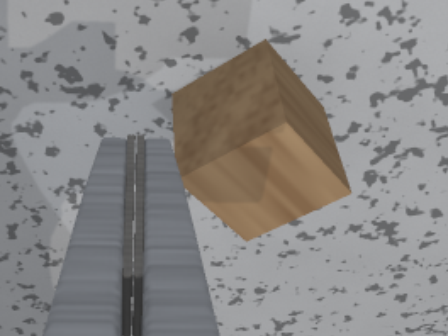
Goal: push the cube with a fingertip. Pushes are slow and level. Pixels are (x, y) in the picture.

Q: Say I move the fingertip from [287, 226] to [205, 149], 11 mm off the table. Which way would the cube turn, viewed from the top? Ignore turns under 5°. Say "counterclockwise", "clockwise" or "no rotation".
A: clockwise
